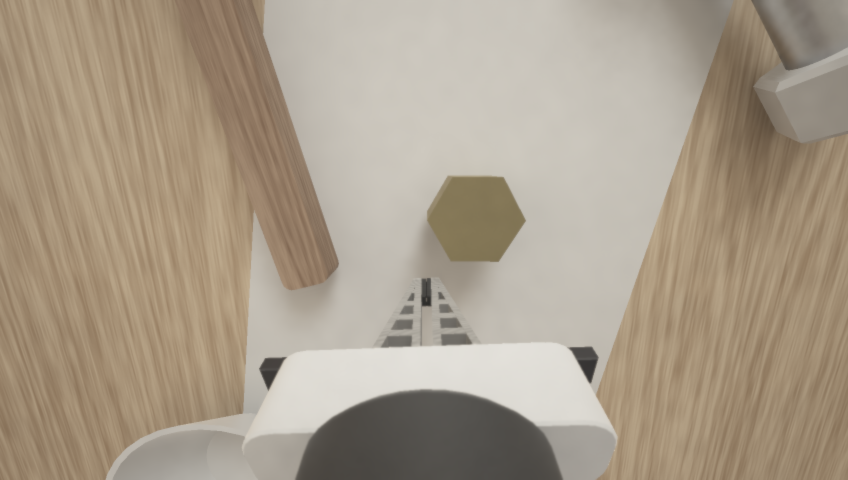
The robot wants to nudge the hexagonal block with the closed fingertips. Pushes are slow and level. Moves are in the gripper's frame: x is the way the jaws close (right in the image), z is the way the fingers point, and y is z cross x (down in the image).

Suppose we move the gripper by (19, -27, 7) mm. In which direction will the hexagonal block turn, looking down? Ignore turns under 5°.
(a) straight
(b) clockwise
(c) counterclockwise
a

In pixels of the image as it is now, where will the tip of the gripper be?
(460, 230)

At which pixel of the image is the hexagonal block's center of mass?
(471, 215)

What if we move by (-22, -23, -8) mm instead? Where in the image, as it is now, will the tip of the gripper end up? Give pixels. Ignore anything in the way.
(378, 254)

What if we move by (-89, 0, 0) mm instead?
(263, 289)
